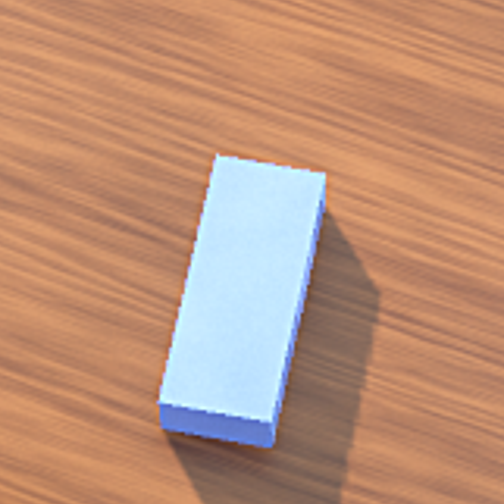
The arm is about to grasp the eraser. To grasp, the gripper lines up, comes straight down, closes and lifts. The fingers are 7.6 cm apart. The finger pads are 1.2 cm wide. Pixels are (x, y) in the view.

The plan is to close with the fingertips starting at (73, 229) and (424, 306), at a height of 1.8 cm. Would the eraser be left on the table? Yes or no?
Yes
